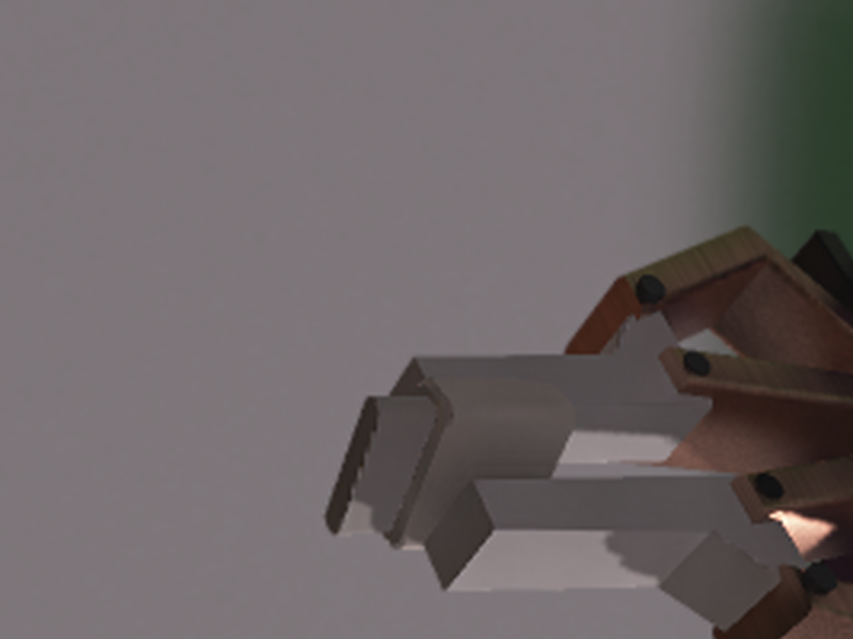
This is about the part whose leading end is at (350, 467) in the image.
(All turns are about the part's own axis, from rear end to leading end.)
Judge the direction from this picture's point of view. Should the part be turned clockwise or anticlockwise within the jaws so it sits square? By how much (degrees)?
Clockwise, 15 degrees
